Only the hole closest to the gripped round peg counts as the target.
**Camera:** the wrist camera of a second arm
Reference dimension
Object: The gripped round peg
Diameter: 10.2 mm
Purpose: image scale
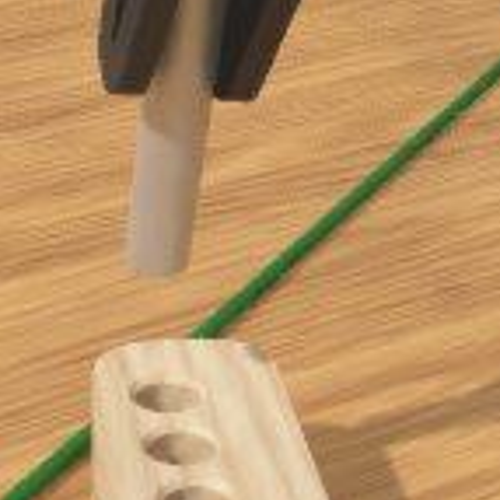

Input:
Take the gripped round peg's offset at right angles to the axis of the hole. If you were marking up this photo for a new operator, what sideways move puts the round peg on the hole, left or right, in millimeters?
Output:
Right, 2 mm
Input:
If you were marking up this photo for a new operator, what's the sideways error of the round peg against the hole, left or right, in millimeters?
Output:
Left, 2 mm
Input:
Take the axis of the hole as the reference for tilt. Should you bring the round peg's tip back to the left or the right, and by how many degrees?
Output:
The right, 5°
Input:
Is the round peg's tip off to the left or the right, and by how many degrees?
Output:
The left, 5°
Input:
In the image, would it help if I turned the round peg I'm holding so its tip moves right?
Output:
Yes
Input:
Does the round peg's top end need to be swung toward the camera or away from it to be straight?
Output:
The top end needs to be swung away from the camera.
